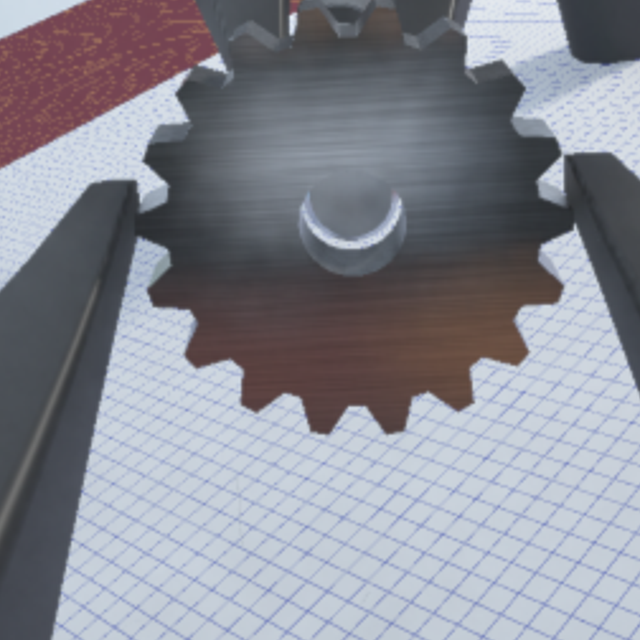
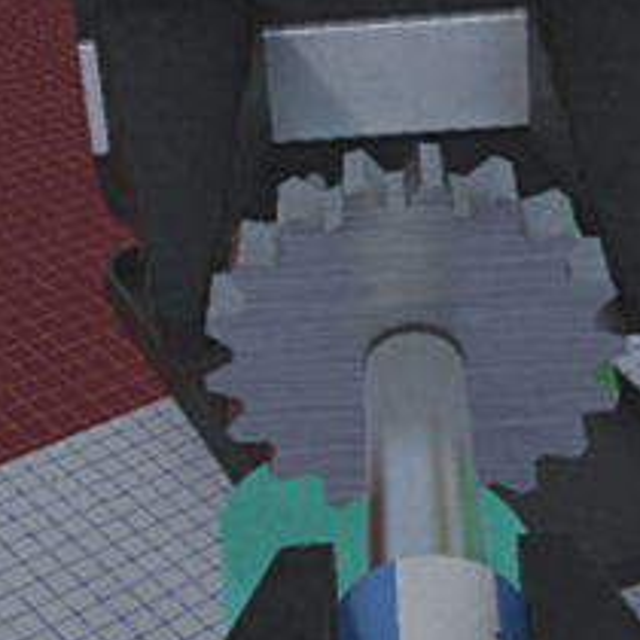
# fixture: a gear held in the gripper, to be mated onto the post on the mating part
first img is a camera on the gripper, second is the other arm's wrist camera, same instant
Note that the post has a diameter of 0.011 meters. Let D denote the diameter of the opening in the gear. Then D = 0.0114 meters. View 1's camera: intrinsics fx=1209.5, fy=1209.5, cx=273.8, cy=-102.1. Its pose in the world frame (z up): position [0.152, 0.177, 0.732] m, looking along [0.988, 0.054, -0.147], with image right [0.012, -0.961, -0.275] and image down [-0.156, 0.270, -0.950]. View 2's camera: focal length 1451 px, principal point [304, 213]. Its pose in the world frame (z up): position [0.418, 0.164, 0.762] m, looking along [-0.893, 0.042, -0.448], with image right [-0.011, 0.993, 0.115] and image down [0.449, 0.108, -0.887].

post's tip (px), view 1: [351, 196]
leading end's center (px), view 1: [350, 199]
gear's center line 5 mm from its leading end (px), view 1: [351, 213]
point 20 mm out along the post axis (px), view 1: [356, 259]
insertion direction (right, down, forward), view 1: [0.04, -0.06, 1.00]
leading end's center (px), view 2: [414, 364]
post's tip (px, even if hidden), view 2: [414, 368]
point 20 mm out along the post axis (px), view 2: [407, 265]
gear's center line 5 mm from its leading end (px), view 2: [412, 336]
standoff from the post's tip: 0.9 mm
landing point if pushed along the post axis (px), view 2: [414, 369]
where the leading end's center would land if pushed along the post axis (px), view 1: [350, 197]

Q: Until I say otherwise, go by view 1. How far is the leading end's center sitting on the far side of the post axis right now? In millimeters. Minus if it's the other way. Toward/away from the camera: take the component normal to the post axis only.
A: 0.1

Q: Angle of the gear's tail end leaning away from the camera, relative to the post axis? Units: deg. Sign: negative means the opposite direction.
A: 0
